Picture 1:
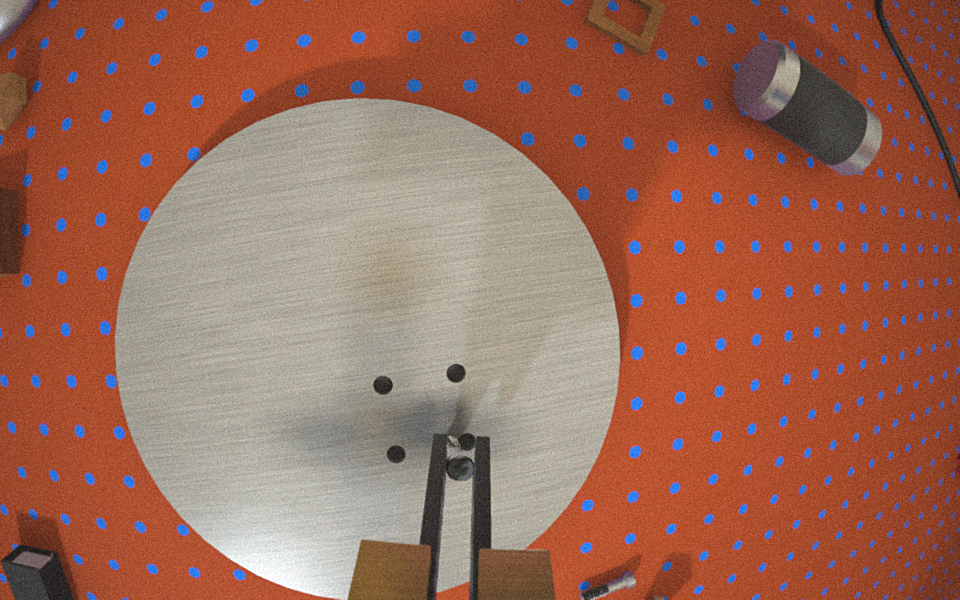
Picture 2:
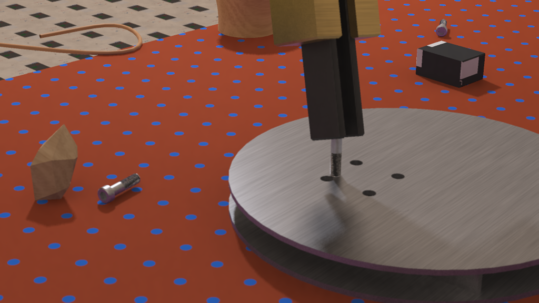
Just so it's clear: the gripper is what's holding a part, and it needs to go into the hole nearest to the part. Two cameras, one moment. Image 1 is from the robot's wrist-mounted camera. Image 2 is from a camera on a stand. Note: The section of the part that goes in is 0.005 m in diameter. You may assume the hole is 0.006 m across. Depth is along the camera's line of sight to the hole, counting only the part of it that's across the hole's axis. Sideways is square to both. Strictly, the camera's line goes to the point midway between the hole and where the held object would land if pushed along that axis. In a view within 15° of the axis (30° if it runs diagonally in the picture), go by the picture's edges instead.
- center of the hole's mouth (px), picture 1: (467, 442)
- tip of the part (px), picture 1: (450, 442)
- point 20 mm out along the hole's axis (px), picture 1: (477, 464)
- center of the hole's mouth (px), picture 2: (326, 178)
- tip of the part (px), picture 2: (335, 174)
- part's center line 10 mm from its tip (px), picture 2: (336, 154)
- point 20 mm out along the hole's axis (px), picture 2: (328, 136)
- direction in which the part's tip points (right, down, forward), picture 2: [0.00, 0.91, 0.41]
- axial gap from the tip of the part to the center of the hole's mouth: 0.0002 m
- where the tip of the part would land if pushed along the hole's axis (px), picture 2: (335, 175)
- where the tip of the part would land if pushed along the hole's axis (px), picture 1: (450, 442)
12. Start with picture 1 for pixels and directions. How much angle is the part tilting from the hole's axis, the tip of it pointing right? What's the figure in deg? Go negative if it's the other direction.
-1
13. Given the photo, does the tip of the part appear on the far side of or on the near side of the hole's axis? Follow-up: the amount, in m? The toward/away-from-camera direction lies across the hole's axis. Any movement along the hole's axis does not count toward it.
0.0019 m to the near side
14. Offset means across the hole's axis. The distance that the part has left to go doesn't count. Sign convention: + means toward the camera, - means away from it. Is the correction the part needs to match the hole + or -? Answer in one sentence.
The correction is -.
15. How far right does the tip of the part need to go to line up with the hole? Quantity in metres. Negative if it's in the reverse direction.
0.0049
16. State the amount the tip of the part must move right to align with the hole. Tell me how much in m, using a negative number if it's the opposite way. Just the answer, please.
0.0049
